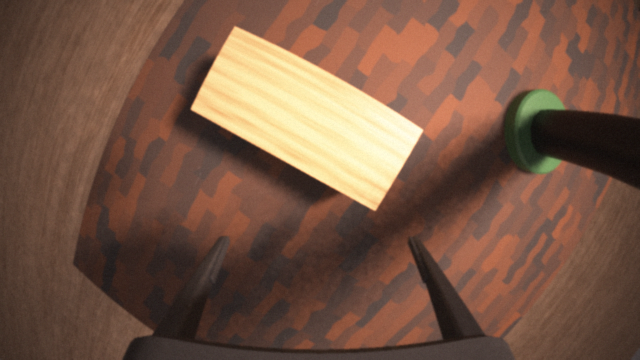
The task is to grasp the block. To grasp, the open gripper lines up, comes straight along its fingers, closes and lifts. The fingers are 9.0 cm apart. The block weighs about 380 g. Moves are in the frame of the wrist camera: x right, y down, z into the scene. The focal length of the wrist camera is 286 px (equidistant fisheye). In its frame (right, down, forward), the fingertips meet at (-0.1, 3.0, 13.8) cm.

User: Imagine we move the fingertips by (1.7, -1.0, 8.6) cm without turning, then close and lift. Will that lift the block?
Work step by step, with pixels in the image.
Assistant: Open fingertips: (283, 204) and (396, 204)
Their height above the table: 3.7 cm
Way in: clear.
Between the pads: nothing. They close 0.6 cm to the side of it.
Answer: No.
